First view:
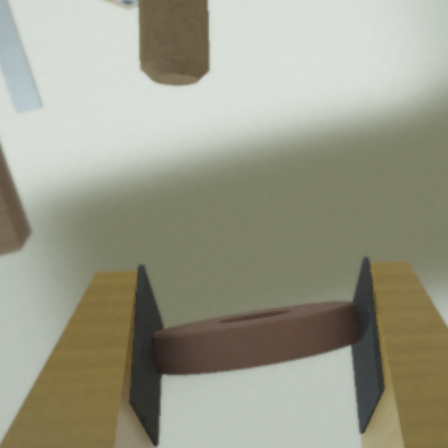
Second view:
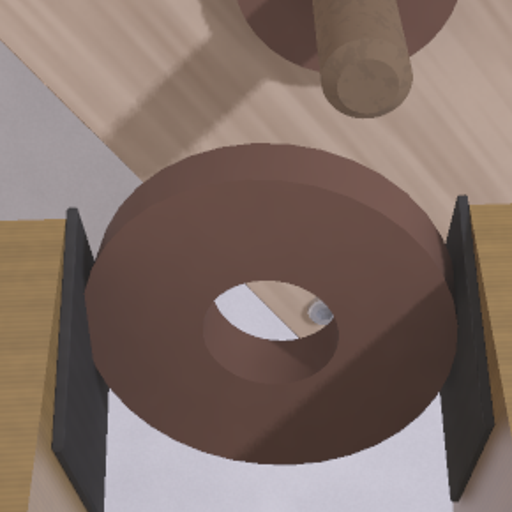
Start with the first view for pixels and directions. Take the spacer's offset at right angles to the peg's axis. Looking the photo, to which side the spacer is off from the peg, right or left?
Right
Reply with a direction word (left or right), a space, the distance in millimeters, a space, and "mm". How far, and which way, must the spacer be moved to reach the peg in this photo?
left 8.3 mm
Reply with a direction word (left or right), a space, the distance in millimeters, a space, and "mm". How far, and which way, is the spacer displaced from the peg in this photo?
right 8.3 mm
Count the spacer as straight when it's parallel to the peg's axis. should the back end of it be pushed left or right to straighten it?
left
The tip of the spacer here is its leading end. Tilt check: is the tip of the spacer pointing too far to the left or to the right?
left
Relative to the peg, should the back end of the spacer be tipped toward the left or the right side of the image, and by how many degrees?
Toward the left side, 6.6 degrees
